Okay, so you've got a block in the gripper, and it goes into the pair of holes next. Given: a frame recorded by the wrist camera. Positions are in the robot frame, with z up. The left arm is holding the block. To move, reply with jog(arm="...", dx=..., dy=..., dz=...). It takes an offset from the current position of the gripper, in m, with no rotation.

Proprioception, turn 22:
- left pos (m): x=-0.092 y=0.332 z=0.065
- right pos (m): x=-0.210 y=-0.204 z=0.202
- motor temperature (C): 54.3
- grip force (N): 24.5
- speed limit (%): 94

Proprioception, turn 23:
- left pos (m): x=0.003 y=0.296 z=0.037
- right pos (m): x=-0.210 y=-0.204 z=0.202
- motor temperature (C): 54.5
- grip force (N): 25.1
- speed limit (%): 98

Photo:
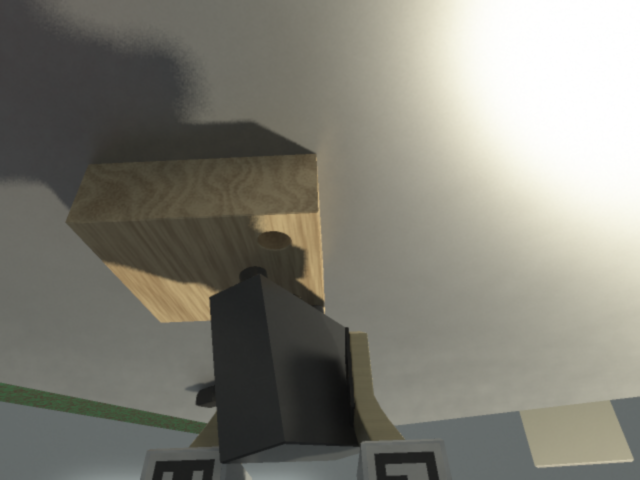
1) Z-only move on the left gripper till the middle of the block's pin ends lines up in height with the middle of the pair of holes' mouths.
jog(arm="left", dx=0.000, dy=0.000, dz=-0.003)
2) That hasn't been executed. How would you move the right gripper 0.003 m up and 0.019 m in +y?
jog(arm="right", dx=0.000, dy=0.019, dz=0.003)
